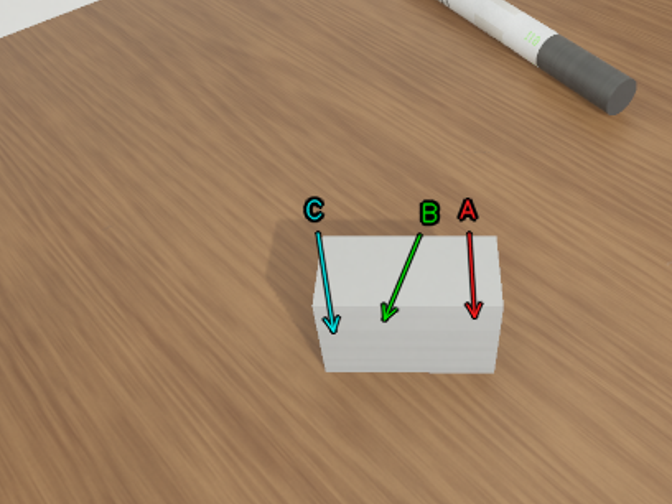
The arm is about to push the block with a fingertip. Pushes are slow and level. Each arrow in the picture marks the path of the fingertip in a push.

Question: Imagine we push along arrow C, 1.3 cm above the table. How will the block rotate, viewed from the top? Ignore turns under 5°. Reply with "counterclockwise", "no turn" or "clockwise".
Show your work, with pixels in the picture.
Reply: The push goes from (317, 233) to (333, 331).
In the picture, it goes mostly down.
The center of mass is at (409, 305). Projected to the push's height, it's at (409, 311).
The push's line passes left of the center of mass.
Pushing down, left of the center of mass, turns it counterclockwise.
Answer: counterclockwise
